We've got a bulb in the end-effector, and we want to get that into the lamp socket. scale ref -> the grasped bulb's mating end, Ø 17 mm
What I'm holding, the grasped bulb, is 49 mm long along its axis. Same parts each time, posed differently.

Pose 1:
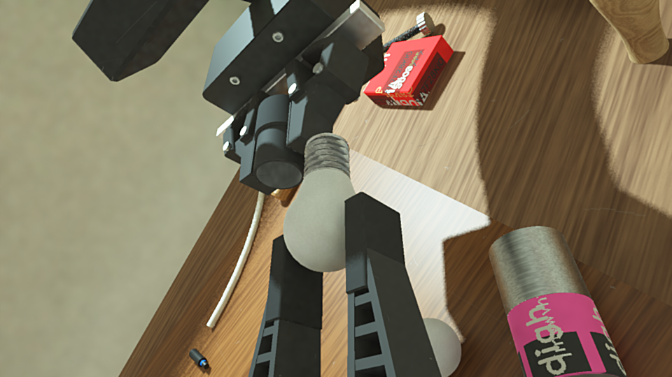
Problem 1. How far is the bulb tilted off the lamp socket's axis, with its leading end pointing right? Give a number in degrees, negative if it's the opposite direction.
0

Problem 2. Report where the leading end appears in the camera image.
(327, 146)

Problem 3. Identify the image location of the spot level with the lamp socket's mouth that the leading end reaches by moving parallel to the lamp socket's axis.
(327, 146)

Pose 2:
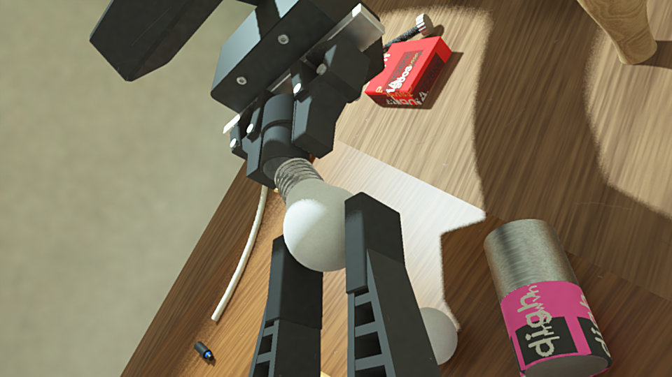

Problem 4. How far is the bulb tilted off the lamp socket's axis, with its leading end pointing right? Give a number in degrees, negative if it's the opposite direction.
-19

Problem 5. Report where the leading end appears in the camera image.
(294, 175)

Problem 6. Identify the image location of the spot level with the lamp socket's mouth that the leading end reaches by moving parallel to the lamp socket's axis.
(296, 151)
